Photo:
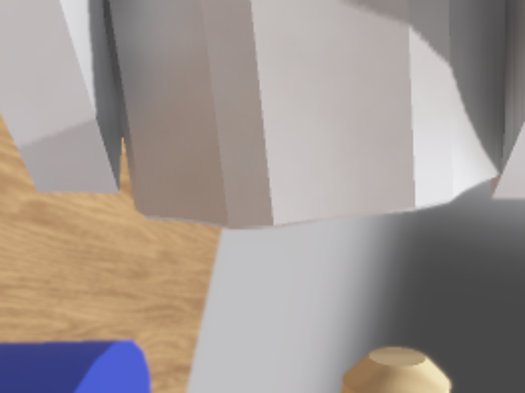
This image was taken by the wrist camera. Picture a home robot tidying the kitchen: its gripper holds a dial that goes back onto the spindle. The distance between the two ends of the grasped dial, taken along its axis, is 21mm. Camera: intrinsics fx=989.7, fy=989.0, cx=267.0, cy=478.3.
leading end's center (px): [317, 186]
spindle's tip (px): [397, 356]
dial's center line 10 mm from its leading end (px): [305, 45]
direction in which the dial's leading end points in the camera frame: [0.11, 0.89, 0.44]
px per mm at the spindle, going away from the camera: 4.5
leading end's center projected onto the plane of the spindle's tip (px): [312, 322]
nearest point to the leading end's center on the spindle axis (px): [408, 208]
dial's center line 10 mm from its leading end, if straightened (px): [321, 45]

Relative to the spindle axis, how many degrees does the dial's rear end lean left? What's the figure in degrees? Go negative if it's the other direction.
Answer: 7

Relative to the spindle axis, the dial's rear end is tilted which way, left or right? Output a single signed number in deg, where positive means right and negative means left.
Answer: -7

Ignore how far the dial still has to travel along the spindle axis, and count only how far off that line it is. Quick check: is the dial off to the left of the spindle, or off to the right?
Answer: It's off to the left.

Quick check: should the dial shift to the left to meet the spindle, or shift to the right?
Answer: It should shift to the right.

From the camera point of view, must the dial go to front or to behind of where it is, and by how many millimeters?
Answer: To front, 7.5 mm

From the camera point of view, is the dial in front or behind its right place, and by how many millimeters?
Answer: Behind, 7.5 mm
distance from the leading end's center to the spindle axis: 10.1 mm
